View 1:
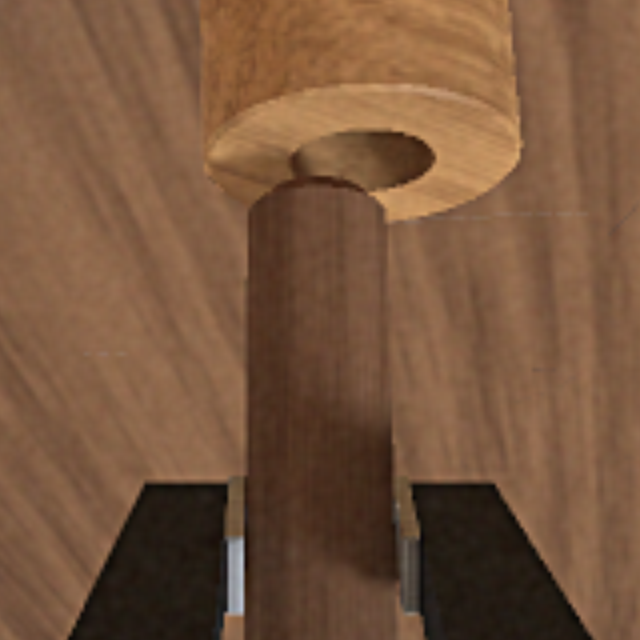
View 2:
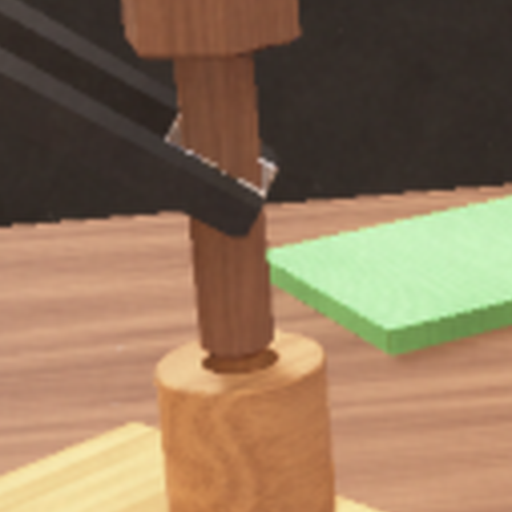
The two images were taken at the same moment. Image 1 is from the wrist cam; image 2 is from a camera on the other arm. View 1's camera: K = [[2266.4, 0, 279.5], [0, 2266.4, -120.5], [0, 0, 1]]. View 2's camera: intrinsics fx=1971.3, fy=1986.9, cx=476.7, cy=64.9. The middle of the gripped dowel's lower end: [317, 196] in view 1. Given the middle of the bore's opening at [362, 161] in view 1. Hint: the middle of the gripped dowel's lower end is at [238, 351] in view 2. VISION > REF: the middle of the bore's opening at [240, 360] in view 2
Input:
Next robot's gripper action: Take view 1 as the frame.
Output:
Move the gripped dowel 3.2 mm right. Then push it straight in.
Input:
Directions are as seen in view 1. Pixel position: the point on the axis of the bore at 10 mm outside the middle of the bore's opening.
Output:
[369, 300]
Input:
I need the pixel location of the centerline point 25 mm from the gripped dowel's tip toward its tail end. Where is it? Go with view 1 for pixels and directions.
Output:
[320, 568]
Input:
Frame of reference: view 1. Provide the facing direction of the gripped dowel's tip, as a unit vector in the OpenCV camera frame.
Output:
[0.00, -0.85, 0.53]
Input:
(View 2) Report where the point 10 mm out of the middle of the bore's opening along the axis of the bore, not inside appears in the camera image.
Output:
[234, 285]
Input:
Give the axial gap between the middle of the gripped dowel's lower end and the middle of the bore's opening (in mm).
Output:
2.4 mm
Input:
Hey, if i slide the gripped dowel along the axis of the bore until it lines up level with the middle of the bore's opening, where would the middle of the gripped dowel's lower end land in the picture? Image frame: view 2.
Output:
[239, 369]
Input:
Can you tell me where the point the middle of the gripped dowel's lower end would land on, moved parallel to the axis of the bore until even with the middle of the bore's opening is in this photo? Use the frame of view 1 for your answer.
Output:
[315, 164]
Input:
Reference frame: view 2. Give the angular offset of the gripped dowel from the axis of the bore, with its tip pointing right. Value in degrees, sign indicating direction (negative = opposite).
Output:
0
